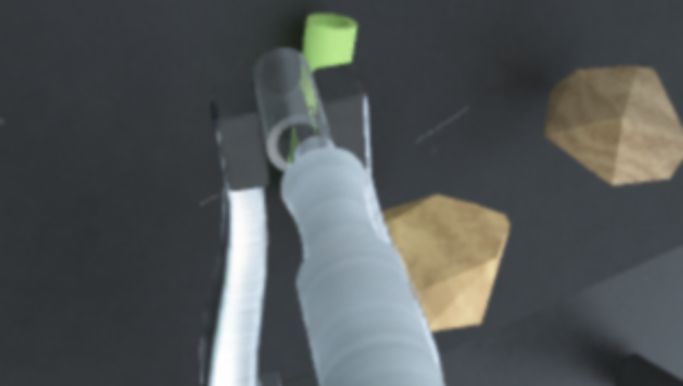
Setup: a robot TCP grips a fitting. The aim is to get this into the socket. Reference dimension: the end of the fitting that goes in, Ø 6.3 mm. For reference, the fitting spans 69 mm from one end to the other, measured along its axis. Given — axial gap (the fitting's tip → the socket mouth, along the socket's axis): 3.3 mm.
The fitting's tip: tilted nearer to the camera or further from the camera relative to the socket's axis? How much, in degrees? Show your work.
Tip at [314, 153]
30 mm back along its center line: [350, 278]
If it were straight, that would be at [345, 266]
The difference has a component of 13.4 px further from the camera
At about 6.12 px/mm, that's 13.4 / 6.12 = 2.2 mm
Its rear end leans asin(2.2 / 30) = 4° that way, so its tip points nearer to the camera
Final answer: 4° nearer
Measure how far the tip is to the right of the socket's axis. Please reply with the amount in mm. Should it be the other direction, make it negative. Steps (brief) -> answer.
Tip at [314, 153], socket at [299, 144]
Gap along the axis ≈ 3.3 mm
Pushed straight in, it lands at [311, 143]
Its miss has a component of 12.4 px to the right
Scale that way ≈ 6.53 px/mm
Offset = 12.4 / 6.53 = 1.9 mm
Final answer: 1.9
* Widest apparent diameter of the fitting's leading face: 42 px
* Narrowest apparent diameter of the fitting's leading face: 35 px
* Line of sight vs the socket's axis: 29°
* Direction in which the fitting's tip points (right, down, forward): [-0.11, -0.72, 0.69]
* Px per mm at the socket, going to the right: 6.5
